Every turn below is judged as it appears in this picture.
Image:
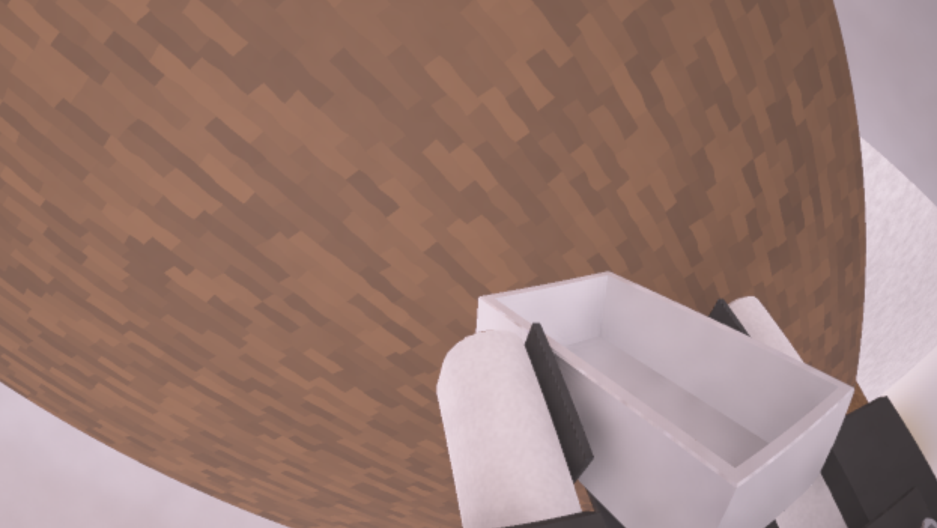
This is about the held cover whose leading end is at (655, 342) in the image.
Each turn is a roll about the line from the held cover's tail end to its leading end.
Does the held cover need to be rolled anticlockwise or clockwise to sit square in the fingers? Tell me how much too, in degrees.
Clockwise, 11°
